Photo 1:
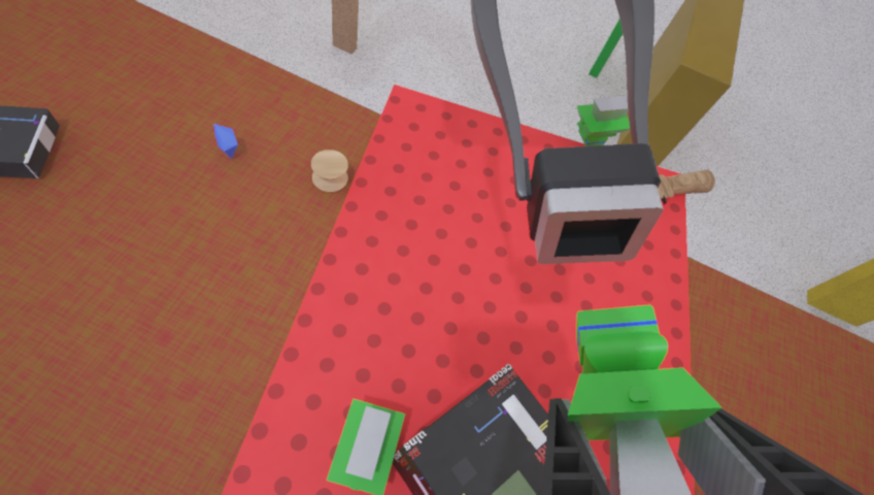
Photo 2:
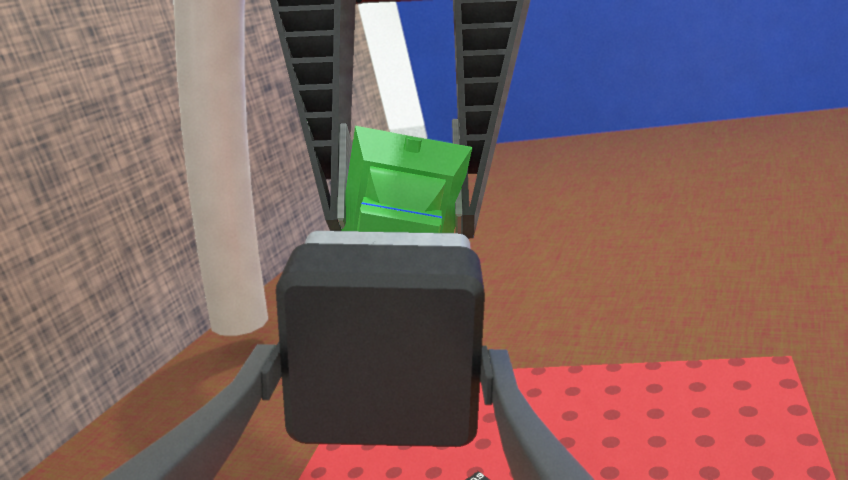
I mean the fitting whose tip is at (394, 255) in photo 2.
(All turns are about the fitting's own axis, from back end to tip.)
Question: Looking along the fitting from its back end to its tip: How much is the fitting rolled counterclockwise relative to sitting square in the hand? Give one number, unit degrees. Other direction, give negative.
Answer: 12.9
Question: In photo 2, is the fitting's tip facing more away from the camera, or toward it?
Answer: Toward
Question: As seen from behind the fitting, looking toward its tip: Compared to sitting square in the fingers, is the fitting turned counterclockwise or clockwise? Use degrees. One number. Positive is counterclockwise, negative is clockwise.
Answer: 12.9
